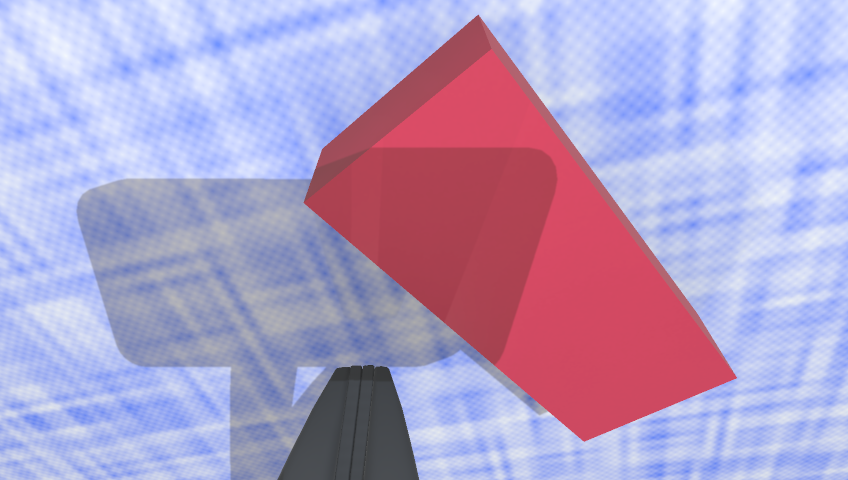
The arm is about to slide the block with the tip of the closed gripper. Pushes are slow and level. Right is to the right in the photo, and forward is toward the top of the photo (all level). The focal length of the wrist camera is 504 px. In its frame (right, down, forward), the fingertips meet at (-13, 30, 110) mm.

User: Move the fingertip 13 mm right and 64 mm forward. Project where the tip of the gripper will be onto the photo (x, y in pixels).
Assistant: (425, 87)

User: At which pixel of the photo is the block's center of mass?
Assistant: (541, 269)

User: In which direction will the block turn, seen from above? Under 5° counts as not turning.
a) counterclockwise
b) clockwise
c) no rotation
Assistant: b
